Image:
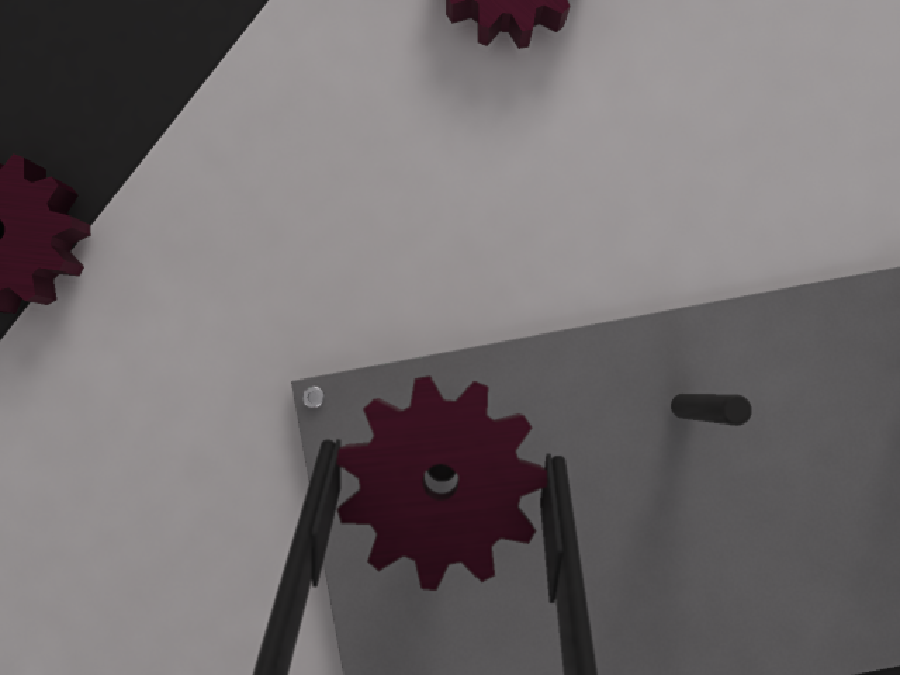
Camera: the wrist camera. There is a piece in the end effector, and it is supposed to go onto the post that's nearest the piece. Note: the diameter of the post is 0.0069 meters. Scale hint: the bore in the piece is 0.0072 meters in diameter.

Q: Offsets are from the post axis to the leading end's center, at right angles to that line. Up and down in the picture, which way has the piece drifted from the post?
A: Down

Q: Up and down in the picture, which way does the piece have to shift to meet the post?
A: Up

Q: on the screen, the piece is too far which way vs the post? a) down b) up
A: a
